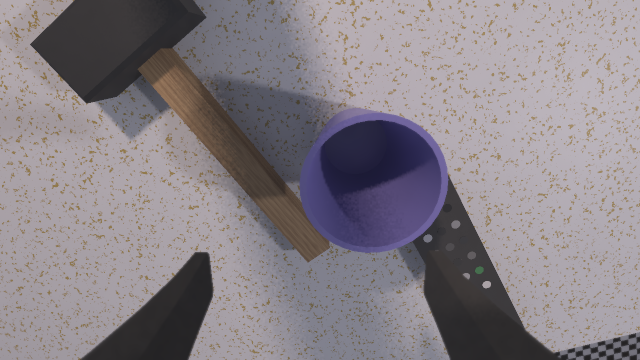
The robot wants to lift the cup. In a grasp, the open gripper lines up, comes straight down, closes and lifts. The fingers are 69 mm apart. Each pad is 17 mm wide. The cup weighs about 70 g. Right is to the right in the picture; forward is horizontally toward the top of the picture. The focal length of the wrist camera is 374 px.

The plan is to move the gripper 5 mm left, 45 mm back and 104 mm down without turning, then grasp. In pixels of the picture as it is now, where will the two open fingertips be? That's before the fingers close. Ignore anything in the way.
(254, 241) and (365, 240)

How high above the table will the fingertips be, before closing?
75 mm

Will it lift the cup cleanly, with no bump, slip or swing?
No

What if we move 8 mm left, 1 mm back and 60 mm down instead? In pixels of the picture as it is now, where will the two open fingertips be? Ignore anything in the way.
(227, 203) and (372, 202)

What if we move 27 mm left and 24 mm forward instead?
(115, 204) and (344, 203)

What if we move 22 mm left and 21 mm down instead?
(168, 240) and (351, 239)

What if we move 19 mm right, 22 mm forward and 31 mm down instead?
(276, 177) and (456, 176)
